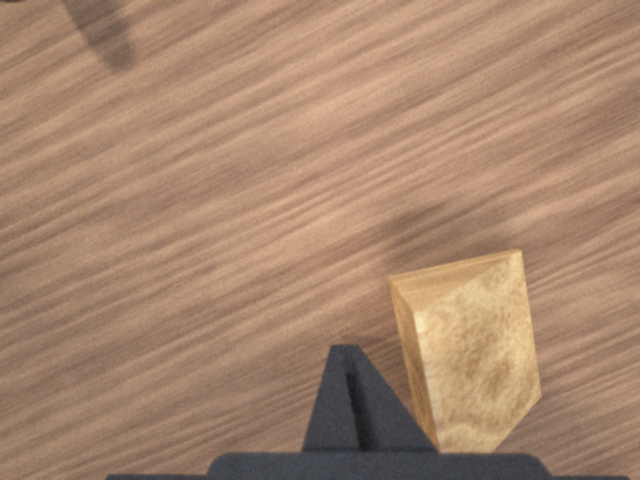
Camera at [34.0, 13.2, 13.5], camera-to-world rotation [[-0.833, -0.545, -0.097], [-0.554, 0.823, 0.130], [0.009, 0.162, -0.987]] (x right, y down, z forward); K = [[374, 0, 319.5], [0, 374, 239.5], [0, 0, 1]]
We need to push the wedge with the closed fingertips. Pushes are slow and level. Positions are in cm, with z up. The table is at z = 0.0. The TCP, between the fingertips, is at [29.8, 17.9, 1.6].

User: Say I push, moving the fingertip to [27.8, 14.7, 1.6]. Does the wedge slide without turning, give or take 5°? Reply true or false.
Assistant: false

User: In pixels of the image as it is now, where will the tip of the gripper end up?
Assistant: [446, 318]

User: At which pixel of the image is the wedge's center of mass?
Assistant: [459, 355]

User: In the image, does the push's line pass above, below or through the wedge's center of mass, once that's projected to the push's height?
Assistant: Above it

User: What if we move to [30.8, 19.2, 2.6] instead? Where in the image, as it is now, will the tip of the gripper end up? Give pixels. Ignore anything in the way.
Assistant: [297, 394]

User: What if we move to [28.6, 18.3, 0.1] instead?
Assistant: [360, 367]

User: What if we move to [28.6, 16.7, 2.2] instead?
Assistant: [397, 364]

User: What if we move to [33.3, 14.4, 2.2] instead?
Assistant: [314, 225]
